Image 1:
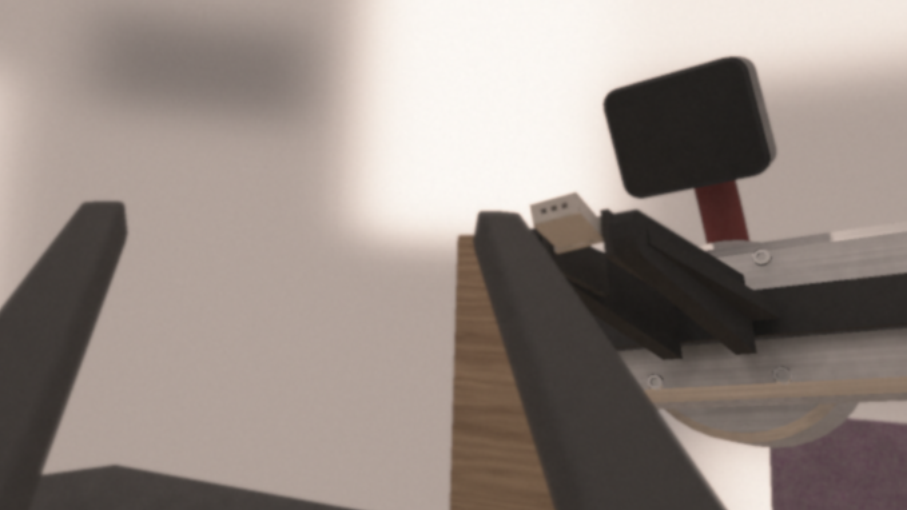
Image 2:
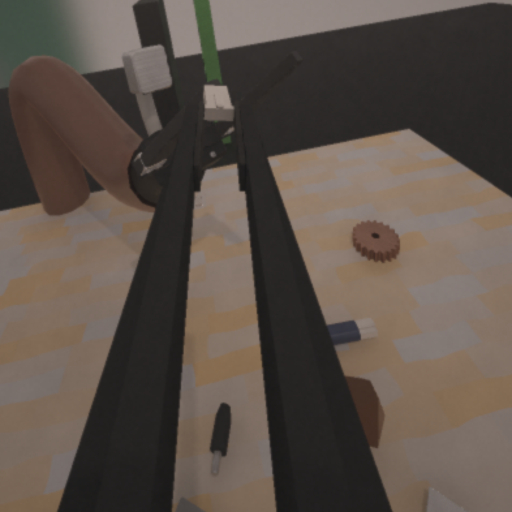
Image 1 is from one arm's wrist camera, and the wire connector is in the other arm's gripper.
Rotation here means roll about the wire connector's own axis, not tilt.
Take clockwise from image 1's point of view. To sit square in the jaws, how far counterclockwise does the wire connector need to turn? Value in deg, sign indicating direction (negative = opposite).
-7
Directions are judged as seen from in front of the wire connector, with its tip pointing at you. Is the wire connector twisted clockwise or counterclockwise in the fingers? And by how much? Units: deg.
7 deg counterclockwise
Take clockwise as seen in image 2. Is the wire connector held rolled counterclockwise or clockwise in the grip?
Clockwise
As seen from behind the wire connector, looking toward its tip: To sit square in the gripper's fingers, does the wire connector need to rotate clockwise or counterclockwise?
Counterclockwise
